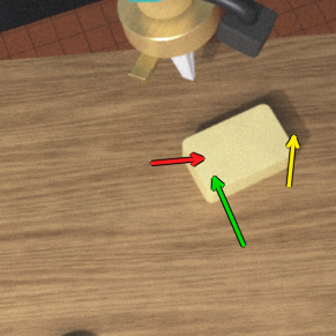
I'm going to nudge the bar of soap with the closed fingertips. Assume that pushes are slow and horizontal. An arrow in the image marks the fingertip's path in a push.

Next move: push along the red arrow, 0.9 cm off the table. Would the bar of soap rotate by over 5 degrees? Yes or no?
No
